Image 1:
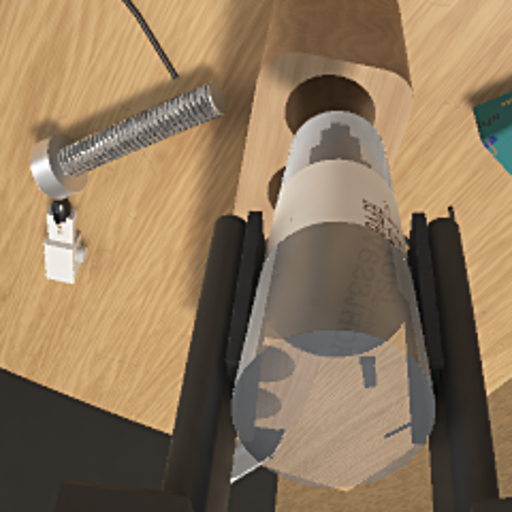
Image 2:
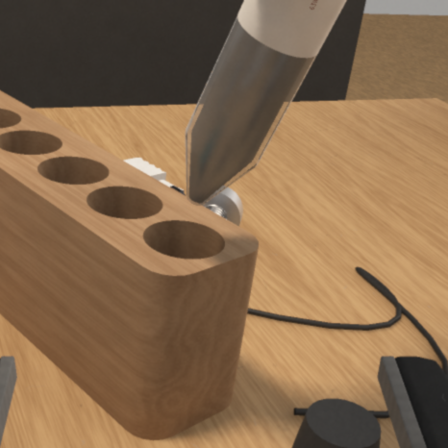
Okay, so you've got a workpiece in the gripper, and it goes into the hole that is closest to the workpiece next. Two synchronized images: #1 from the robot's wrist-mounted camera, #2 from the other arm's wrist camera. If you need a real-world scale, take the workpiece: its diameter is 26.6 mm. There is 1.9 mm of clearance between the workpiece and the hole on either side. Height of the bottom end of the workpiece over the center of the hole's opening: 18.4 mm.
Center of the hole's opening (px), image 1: [330, 114]
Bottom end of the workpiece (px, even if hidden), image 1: [337, 134]
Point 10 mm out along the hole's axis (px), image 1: [329, 131]
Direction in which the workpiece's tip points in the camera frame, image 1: [0.07, -0.37, 0.92]
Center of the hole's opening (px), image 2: [184, 238]
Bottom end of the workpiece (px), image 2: [195, 199]
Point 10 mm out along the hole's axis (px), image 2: [187, 214]
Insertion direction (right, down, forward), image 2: [-0.10, 0.89, 0.45]
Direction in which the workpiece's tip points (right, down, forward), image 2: [-0.35, 0.72, 0.59]
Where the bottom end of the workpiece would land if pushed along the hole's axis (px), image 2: [189, 245]
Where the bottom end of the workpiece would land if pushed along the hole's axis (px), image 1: [338, 103]
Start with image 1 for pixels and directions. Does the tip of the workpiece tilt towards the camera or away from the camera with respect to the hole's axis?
Away
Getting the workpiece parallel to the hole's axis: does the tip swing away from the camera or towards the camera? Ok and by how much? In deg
Towards, 19.1°
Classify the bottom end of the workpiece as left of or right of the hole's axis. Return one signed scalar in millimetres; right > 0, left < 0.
2.7
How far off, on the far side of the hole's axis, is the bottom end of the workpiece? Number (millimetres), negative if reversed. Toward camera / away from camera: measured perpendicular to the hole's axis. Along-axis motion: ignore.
-4.5
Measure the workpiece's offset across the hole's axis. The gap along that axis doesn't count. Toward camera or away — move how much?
4.5 mm away from the camera.
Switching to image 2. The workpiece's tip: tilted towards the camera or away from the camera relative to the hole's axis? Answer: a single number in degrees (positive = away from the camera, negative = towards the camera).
11.0
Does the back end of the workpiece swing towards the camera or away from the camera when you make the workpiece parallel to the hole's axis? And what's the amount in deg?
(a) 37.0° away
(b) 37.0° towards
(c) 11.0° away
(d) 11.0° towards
c
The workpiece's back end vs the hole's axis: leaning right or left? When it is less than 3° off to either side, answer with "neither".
Right
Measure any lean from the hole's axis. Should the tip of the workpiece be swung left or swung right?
It should be swung right.
